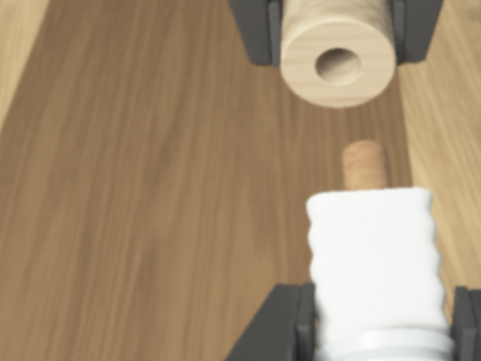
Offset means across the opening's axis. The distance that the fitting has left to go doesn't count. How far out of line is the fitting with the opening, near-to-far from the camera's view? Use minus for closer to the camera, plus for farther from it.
+5 mm

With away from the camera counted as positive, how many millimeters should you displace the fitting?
-5 mm

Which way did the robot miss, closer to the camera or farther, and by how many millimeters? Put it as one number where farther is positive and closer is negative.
+5 mm

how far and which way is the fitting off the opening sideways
5 mm right

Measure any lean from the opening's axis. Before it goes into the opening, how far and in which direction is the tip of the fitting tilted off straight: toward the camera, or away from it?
9° toward the camera

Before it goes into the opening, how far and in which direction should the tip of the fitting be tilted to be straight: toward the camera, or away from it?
9° away from the camera

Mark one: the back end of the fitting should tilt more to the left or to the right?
left

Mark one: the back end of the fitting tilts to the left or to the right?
right
